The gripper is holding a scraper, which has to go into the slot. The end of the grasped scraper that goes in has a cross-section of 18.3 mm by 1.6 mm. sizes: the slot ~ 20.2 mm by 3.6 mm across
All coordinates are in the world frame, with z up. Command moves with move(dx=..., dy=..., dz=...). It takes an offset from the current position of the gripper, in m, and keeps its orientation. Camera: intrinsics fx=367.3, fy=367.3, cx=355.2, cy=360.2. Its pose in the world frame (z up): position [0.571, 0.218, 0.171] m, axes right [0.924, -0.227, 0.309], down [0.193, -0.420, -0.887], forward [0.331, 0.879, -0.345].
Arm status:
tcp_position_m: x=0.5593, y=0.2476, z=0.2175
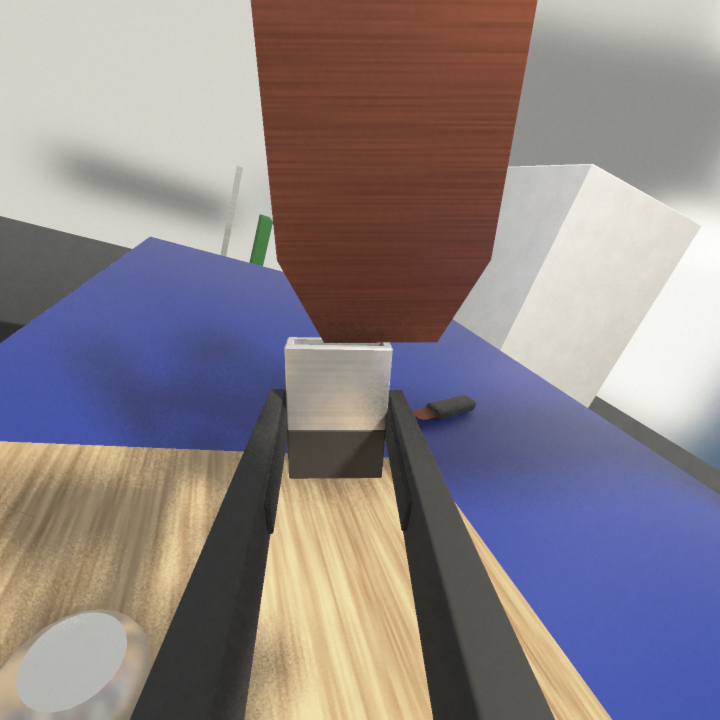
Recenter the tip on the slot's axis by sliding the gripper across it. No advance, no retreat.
move(dx=0.0048, dy=0.0435, dz=-0.0004)
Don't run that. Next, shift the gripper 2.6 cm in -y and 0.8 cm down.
move(dx=0.0000, dy=-0.0260, dz=-0.0080)
